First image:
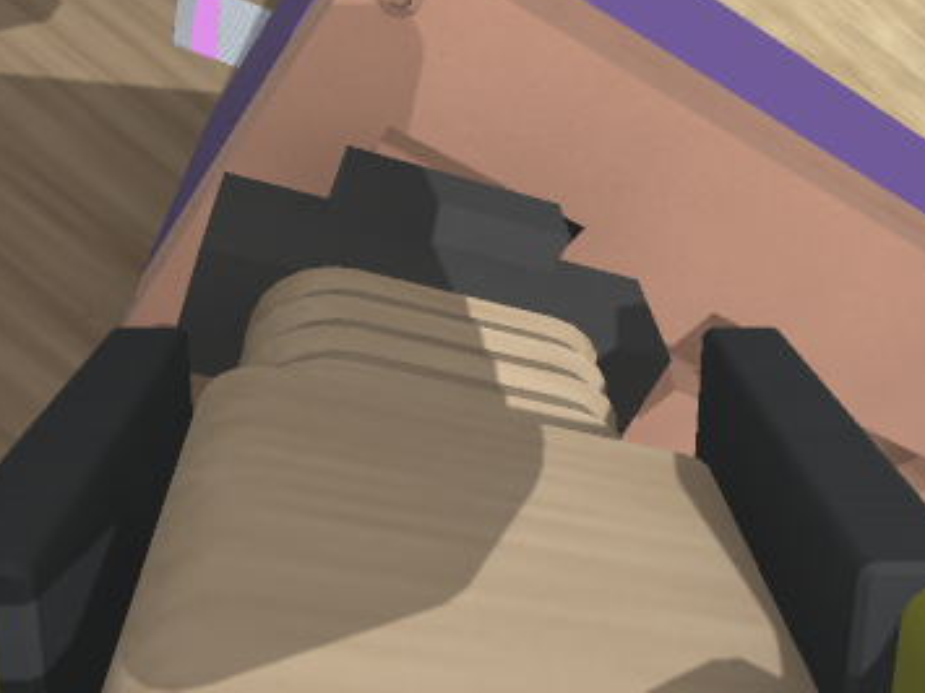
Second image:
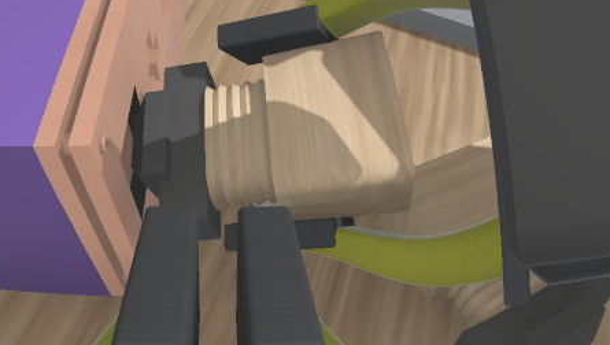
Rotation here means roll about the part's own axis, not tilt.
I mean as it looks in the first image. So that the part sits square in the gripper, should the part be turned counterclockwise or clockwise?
Counterclockwise
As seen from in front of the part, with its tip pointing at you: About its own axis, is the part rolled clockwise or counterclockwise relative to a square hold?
Counterclockwise
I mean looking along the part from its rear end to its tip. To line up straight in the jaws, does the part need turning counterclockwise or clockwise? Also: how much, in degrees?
Counterclockwise, 20°
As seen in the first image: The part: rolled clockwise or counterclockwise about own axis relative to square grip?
Clockwise
